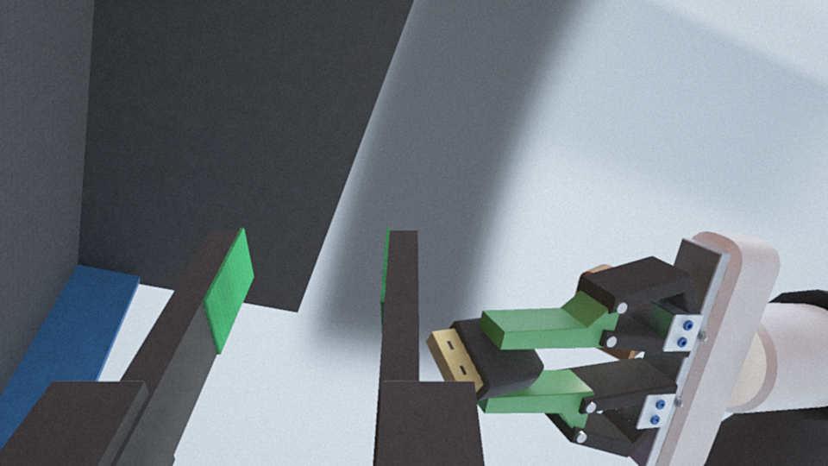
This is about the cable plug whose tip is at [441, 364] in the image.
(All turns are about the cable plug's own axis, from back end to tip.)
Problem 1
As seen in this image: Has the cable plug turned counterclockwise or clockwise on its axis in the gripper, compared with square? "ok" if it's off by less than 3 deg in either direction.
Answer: clockwise

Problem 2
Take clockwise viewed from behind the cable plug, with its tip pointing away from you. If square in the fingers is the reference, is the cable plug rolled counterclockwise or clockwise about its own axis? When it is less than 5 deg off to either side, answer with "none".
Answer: counterclockwise

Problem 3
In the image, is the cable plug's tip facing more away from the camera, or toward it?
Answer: toward

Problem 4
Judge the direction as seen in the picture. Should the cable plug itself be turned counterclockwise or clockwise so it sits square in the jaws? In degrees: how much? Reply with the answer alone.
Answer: 28 deg counterclockwise
